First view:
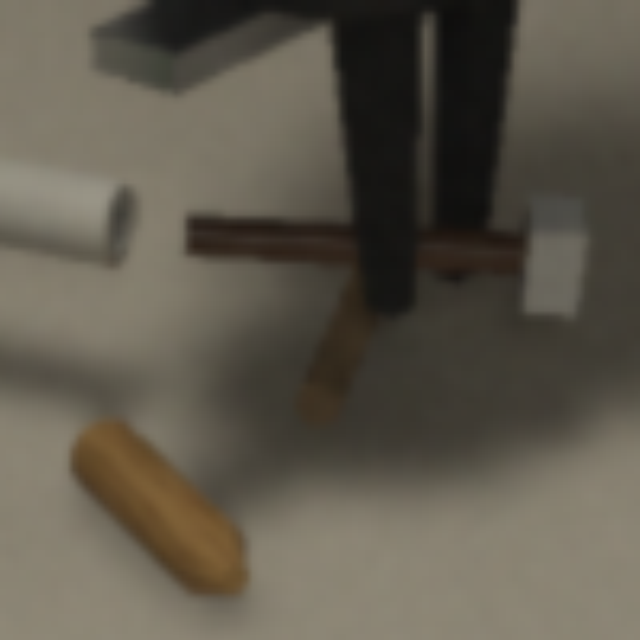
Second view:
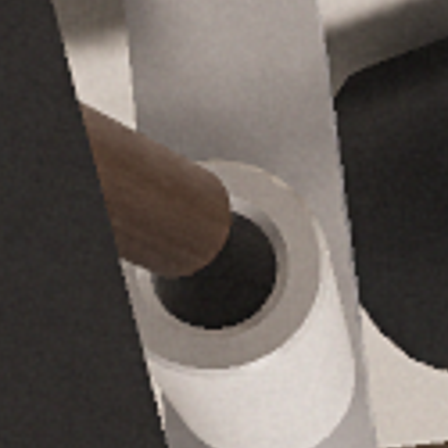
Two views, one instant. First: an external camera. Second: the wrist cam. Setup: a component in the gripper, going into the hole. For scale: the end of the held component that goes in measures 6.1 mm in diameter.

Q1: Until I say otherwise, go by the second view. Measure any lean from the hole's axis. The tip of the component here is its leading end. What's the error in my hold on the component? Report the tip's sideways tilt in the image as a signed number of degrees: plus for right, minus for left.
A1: 20°

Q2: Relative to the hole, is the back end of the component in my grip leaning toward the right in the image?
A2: No

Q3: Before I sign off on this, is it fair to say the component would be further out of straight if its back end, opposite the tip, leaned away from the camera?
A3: Yes

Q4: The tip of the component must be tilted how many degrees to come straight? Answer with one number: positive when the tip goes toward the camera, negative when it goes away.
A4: -9°
